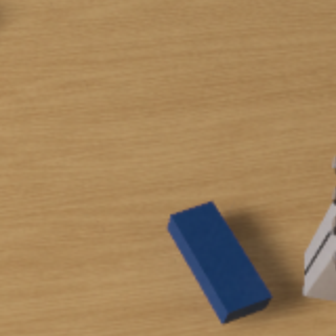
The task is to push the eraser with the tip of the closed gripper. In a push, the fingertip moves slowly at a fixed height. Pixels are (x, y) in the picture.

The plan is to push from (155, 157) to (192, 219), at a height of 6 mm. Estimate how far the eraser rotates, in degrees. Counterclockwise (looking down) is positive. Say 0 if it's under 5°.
0
